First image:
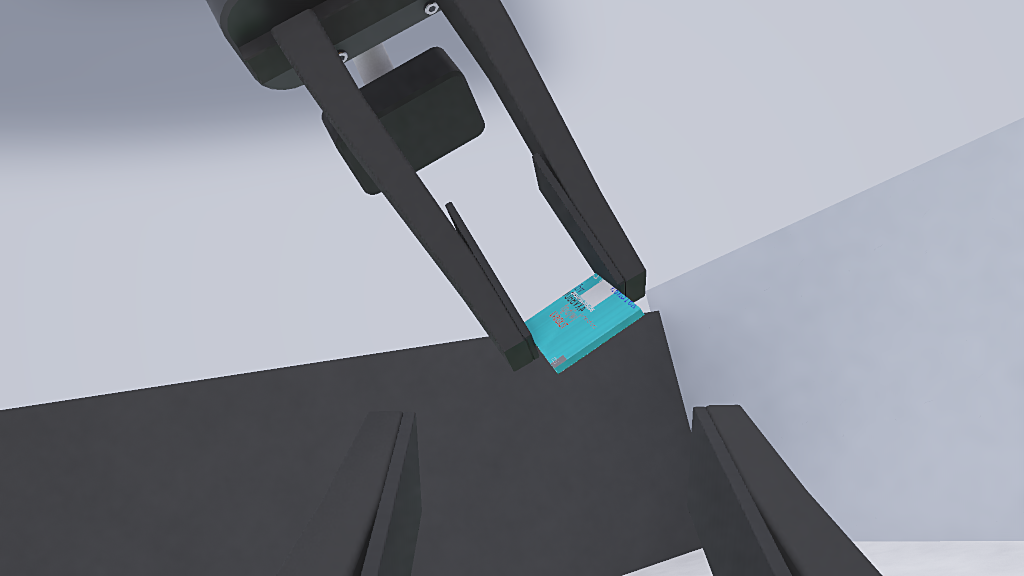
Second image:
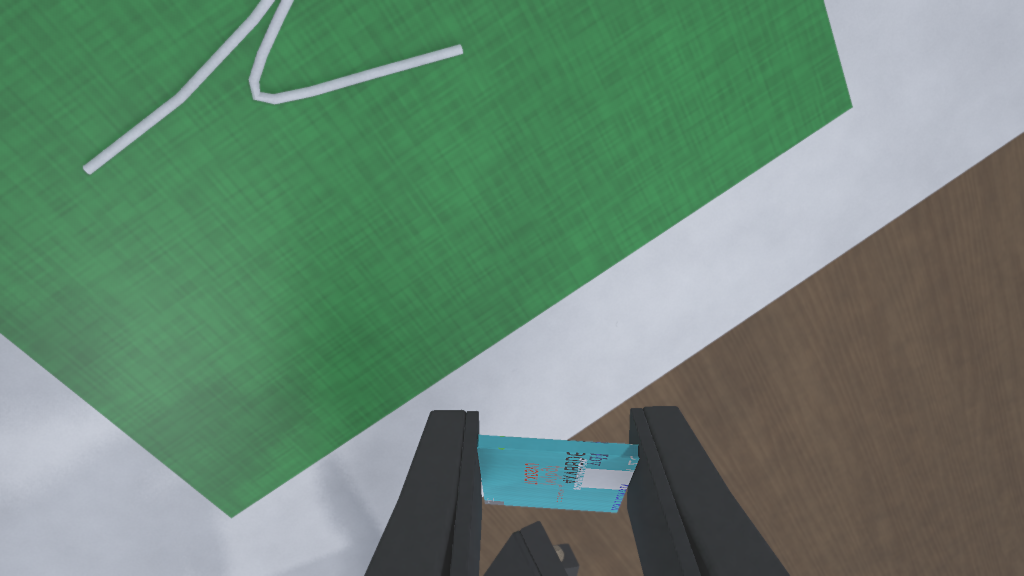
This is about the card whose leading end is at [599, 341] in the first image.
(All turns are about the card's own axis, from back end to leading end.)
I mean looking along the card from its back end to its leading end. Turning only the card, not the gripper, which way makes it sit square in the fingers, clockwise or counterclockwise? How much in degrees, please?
Counterclockwise, 5°
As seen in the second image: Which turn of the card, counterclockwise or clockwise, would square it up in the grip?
Counterclockwise
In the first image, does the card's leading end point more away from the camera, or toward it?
Toward
